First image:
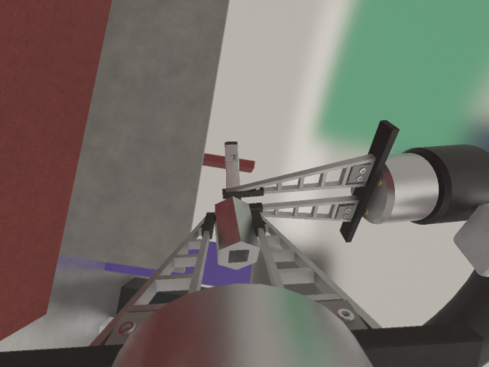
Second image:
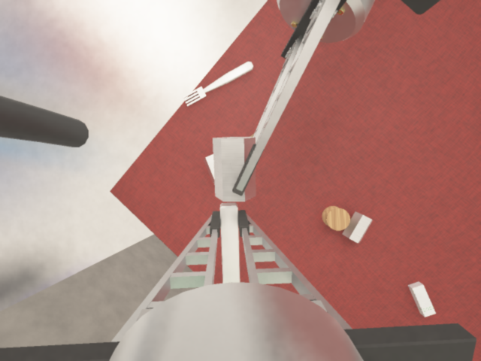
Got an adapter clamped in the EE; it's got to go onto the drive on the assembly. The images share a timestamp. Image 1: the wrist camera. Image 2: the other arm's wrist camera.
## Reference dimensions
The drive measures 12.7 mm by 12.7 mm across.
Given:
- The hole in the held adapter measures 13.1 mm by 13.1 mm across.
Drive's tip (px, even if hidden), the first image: (234, 210)
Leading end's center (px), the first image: (231, 210)
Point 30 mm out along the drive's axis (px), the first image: (236, 239)
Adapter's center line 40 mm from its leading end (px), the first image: (238, 252)
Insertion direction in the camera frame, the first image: [-0.05, -0.63, 0.78]
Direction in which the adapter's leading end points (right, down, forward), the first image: [-0.14, -0.62, 0.77]
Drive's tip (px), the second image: (228, 204)
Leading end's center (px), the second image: (235, 196)
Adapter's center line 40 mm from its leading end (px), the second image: (234, 141)
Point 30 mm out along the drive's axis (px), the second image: (227, 163)
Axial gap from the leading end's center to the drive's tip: 5.1 mm
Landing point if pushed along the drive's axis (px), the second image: (235, 203)
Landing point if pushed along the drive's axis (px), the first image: (230, 206)
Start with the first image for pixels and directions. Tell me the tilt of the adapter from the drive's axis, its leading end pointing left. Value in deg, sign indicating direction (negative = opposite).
5.2
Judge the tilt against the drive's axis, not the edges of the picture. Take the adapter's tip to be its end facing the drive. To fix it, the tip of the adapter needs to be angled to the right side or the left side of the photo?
It needs to be angled to the right side.
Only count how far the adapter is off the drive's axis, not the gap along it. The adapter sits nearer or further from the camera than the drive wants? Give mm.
Nearer, 5.1 mm.
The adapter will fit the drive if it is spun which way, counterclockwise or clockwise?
counterclockwise
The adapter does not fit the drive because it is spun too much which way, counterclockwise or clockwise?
clockwise
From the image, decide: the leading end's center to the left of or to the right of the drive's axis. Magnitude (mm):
Left, 2.8 mm
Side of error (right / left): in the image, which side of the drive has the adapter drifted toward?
Left
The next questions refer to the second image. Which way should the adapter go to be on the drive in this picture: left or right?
left
